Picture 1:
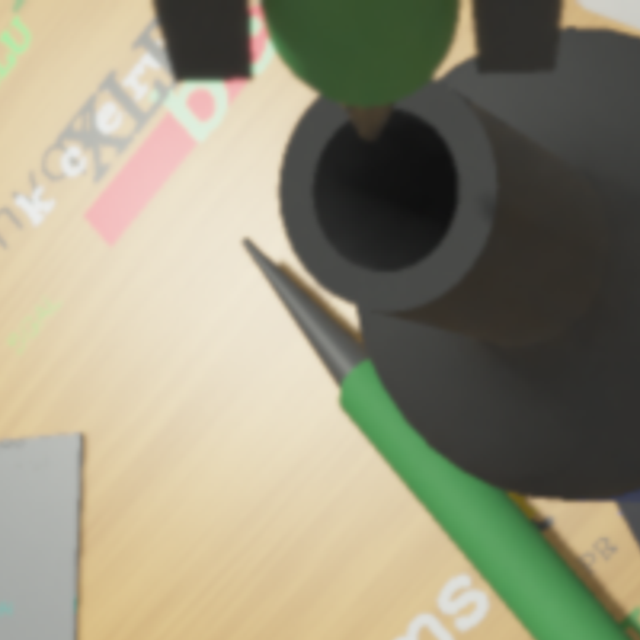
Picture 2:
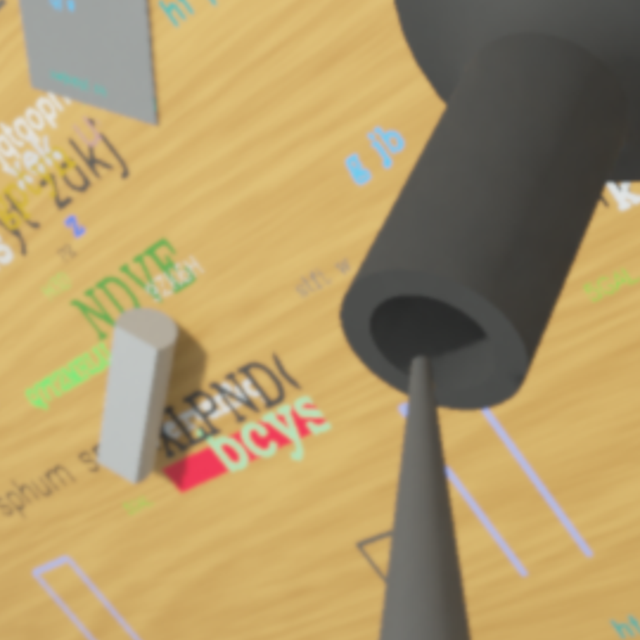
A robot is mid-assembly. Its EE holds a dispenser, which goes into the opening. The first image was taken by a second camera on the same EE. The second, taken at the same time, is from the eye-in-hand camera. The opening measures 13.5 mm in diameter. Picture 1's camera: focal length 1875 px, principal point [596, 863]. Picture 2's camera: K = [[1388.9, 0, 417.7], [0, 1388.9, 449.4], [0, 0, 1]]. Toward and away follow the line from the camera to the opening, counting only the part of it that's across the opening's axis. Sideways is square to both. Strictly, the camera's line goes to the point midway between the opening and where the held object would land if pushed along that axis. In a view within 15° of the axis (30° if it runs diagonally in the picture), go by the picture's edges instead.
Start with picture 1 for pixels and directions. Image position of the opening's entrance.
[385, 190]

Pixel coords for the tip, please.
[370, 129]

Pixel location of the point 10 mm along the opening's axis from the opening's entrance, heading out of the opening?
[340, 171]

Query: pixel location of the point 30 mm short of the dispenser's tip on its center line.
[363, 35]

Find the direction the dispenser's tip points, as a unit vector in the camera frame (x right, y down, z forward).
[-0.10, -0.17, 0.98]

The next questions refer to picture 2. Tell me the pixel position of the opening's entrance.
[432, 343]

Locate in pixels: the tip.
[421, 362]

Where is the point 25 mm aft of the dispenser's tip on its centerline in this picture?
[424, 587]

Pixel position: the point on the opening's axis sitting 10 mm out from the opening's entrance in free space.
[396, 417]

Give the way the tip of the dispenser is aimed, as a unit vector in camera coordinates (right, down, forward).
[-0.01, -0.80, 0.60]

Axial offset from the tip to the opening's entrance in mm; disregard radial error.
5.8 mm

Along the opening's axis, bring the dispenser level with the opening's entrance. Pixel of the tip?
[442, 320]

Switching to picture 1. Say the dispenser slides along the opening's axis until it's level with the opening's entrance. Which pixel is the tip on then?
[395, 142]

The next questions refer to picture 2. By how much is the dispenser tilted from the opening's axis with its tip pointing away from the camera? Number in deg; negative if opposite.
7

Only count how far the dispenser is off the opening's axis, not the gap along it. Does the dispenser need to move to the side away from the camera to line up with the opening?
Yes

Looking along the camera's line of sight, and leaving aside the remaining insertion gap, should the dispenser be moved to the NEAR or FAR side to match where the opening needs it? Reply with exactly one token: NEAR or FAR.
FAR

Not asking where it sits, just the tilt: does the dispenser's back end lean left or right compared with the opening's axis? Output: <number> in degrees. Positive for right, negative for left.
20

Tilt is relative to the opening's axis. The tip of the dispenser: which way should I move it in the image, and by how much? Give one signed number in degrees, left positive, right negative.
-20°
